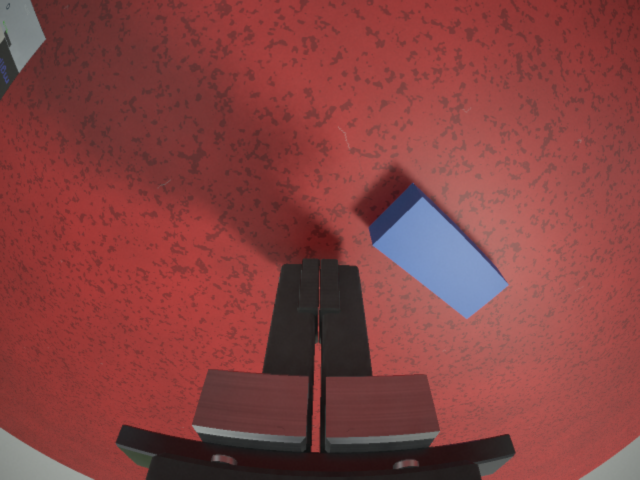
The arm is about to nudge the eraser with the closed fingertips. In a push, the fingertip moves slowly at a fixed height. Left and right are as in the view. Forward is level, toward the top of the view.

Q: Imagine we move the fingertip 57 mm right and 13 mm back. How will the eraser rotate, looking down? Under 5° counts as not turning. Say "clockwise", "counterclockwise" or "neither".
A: counterclockwise

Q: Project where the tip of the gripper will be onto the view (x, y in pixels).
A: [458, 300]

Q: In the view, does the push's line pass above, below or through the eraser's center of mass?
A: Below it
